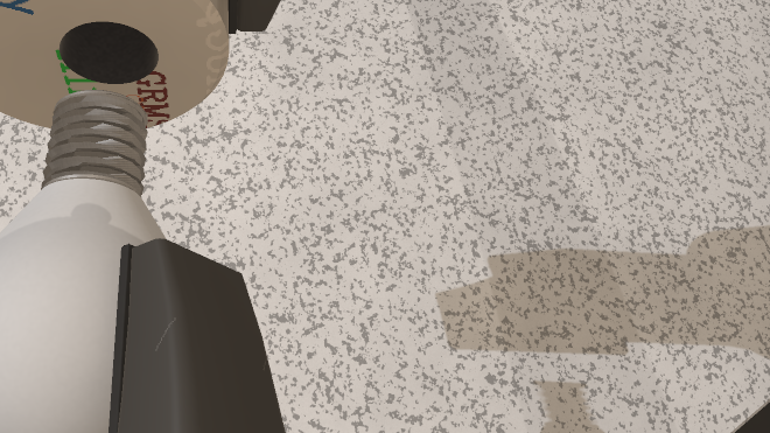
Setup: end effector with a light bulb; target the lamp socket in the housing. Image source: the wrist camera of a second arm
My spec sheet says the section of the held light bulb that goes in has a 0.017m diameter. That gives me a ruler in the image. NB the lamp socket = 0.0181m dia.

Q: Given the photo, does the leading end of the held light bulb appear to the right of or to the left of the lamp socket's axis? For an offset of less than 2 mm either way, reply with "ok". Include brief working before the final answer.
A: Leading end at [101, 114], lamp socket at [109, 54]
Gap along the axis ≈ 11.6 mm
Pushed straight in, it lands at [106, 62]
Its miss has a component of 1.7 px left
Scale that way ≈ 5.48 px/mm
Offset = 1.7 / 5.48 = 0.3 mm
Answer: ok
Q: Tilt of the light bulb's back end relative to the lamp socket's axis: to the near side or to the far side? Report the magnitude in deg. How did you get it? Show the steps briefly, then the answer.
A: If it were straight, the light bulb would be seen about 57° from end-on
It's seen about 59° from end-on
Its back end leans 59 - 57 = 2° to the far side, so its leading end points to the near side
Answer: far side, 2 deg
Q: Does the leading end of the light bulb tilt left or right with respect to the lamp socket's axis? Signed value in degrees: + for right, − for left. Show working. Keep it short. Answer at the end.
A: Leading end at [101, 114]
50 mm back along its center line: [67, 417]
If it were straight, that would be at [69, 415]
The difference has a component of 1.8 px left
At about 7.32 px/mm, that's 1.8 / 7.32 = 0.2 mm
Its back end leans asin(0.2 / 50) = 0° that way
Answer: 0
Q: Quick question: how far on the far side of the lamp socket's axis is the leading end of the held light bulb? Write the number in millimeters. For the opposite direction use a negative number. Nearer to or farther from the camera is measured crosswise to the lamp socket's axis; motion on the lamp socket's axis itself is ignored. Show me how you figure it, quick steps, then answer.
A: Leading end at [101, 114], lamp socket at [109, 54]
Gap along the axis ≈ 11.6 mm
Pushed straight in, it lands at [106, 62]
Its miss has a component of 7.8 px to the far side
Scale that way ≈ 3.35 px/mm
Offset = 7.8 / 3.35 = 2.3 mm
Answer: +2.3
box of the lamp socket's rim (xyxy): [59, 21, 158, 83]
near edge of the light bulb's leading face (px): [103, 90]
